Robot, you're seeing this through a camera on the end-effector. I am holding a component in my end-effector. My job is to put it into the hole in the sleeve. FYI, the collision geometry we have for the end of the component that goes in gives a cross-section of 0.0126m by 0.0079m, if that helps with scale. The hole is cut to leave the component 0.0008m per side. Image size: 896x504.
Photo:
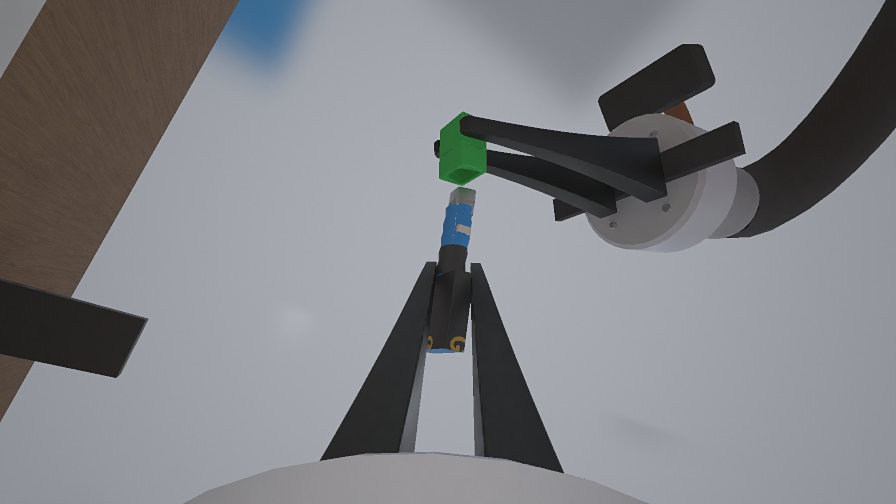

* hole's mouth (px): (462, 175)
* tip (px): (462, 192)
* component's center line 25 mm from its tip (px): (454, 246)
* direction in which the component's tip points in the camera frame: [0.14, -0.94, 0.32]
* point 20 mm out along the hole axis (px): (461, 220)
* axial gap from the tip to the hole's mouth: 5.3 mm
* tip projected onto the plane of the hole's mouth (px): (462, 181)
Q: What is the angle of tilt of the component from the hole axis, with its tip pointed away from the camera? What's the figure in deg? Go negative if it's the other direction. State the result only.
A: 4
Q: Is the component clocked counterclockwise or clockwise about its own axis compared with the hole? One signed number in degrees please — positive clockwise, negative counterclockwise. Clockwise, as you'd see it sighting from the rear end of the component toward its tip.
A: -7
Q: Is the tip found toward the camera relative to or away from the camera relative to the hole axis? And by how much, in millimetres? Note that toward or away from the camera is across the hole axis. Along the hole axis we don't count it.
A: away, 5.3 mm
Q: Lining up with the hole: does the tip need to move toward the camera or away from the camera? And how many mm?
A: toward, 5.3 mm
